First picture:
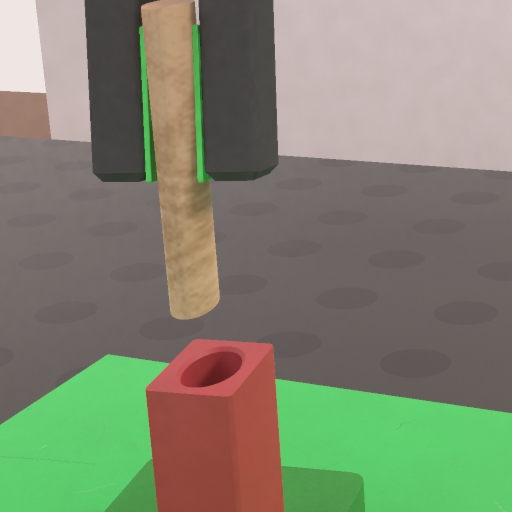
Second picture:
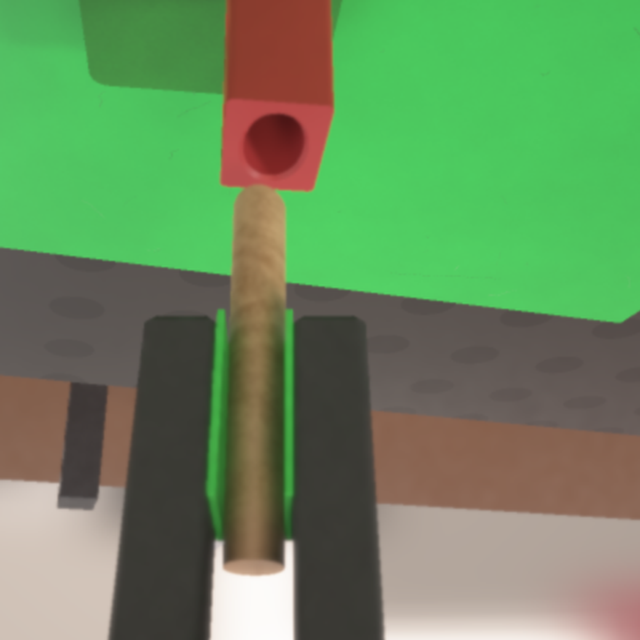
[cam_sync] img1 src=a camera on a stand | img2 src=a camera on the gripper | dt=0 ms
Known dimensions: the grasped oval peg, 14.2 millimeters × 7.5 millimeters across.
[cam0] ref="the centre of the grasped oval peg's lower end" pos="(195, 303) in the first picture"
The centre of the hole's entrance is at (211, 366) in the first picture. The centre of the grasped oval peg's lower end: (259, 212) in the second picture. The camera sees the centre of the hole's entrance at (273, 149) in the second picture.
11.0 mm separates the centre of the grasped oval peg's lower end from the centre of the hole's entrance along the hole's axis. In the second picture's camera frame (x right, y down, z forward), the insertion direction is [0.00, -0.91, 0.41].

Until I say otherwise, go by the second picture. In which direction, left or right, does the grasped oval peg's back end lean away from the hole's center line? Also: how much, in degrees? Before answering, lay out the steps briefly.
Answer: Leading end at (259, 212)
30 mm back along its center line: (256, 413)
If it were straight, that would be at (257, 413)
The difference has a component of 0.9 px left
At about 7.79 px/mm, that's 0.9 / 7.79 = 0.1 mm
Its back end leans asin(0.1 / 30) = 0° that way
Answer: 0°
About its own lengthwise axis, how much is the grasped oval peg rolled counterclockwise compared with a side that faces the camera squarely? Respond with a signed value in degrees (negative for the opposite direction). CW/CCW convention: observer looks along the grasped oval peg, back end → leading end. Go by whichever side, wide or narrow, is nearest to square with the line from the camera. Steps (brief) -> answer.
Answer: Across its leading end, its midline runs from (233, 212) to (285, 212)
Square to the camera, that would run from (233, 211) to (285, 212)
So it's rolled about 2° counterclockwise
Answer: 2
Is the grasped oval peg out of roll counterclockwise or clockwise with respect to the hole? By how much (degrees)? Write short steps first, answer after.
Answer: Across its leading end, its midline runs from (233, 212) to (285, 212)
Matched to the hole, that would run from (233, 210) to (285, 213)
So it's rolled about 7° counterclockwise
Answer: 7° counterclockwise
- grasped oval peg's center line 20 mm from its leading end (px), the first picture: (184, 187)
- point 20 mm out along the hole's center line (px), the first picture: (202, 252)
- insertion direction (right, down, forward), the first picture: [0.05, 0.96, 0.28]
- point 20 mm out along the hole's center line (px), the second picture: (273, 268)
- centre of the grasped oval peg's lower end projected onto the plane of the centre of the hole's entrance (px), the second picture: (260, 148)
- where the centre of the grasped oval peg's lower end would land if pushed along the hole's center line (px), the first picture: (200, 365)
